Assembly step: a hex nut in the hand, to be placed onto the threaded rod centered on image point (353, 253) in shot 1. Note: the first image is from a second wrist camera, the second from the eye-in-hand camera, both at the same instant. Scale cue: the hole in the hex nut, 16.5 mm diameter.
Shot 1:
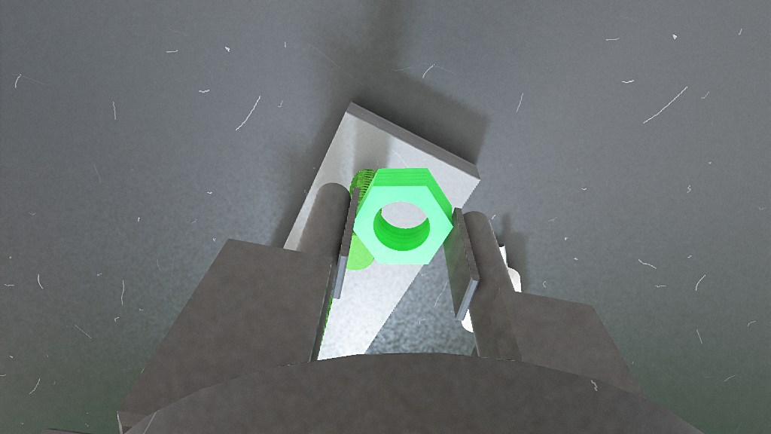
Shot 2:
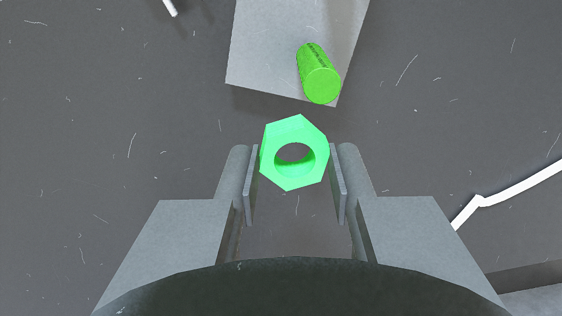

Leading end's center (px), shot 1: (404, 205)
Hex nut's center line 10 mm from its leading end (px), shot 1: (402, 220)
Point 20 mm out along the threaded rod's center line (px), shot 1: (345, 289)
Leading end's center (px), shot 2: (291, 145)
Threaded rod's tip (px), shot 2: (322, 86)
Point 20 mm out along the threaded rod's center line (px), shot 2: (329, 103)
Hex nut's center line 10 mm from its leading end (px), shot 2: (293, 156)
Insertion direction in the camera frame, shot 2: [-0.02, -0.49, 0.87]
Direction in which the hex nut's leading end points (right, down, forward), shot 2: [-0.07, -0.49, 0.87]
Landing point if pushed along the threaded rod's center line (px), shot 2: (291, 141)
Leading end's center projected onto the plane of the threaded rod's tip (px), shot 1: (404, 200)
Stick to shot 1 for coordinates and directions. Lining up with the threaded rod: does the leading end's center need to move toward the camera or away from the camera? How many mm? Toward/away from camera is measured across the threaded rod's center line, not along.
Away, 23.1 mm
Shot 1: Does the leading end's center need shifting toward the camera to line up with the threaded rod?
No
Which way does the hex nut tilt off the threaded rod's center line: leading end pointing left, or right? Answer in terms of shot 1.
Right
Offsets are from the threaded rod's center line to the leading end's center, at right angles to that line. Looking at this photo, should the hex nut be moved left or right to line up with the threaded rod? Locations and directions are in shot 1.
It should be moved left.
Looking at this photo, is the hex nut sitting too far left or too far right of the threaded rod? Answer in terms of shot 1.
It's sitting too far right.
